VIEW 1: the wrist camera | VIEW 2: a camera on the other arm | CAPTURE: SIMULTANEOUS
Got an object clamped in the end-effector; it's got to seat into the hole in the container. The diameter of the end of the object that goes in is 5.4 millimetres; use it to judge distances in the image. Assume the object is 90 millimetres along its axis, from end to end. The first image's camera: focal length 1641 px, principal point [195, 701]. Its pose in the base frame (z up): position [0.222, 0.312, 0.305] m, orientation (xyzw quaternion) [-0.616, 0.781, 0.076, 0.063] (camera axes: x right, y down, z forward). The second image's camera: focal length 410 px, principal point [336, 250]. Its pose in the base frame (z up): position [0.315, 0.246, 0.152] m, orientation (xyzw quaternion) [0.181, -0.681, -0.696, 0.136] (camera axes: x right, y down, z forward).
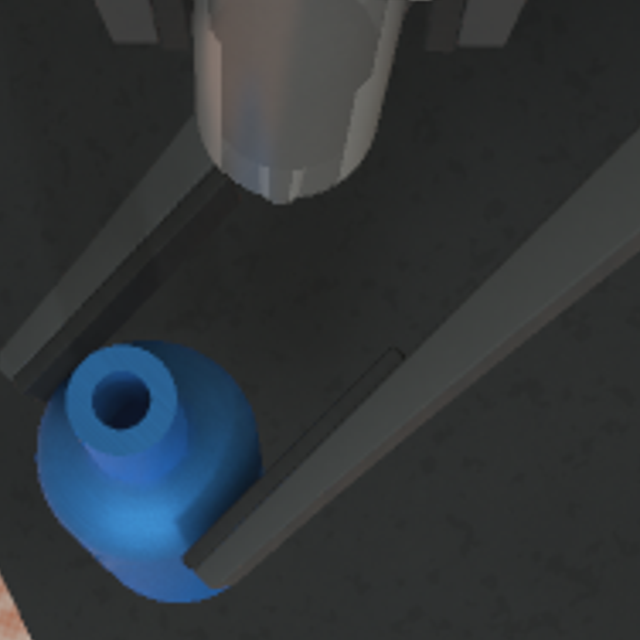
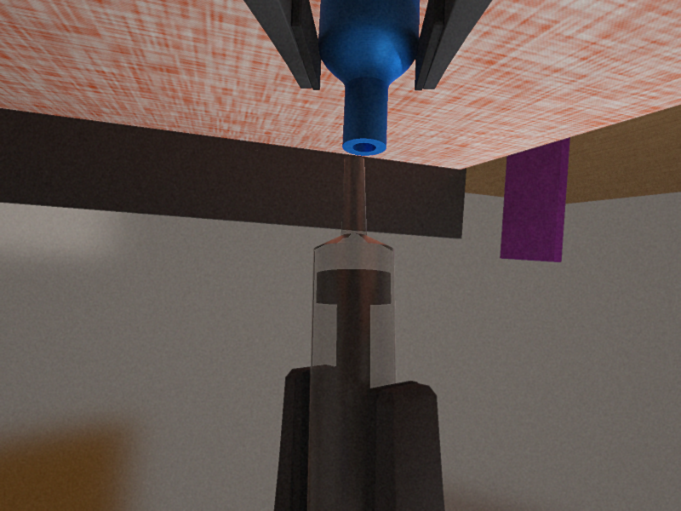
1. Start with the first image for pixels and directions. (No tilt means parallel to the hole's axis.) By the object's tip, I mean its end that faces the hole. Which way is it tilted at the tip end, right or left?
left
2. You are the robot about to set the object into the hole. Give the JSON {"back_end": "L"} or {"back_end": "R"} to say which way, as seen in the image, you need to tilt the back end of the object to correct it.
{"back_end": "L"}
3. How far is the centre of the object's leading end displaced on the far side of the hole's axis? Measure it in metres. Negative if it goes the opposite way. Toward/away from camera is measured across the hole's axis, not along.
+0.0149
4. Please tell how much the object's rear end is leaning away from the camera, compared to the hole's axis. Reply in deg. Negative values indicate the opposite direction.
-1
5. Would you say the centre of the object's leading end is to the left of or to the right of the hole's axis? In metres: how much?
right, 0.0222 m
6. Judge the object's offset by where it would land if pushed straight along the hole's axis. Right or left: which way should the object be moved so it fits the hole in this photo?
left
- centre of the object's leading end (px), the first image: [280, 183]
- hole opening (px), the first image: [121, 400]
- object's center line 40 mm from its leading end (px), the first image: [297, 9]
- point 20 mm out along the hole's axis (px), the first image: [98, 357]
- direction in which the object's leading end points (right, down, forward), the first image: [0.02, 0.04, 1.00]
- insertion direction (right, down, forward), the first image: [0.07, 0.04, 1.00]
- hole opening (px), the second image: [364, 147]
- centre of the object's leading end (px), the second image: [354, 159]
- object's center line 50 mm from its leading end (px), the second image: [352, 402]
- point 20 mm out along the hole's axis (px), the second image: [361, 216]
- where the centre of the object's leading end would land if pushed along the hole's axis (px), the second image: [356, 100]
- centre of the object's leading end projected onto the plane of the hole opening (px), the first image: [282, 226]
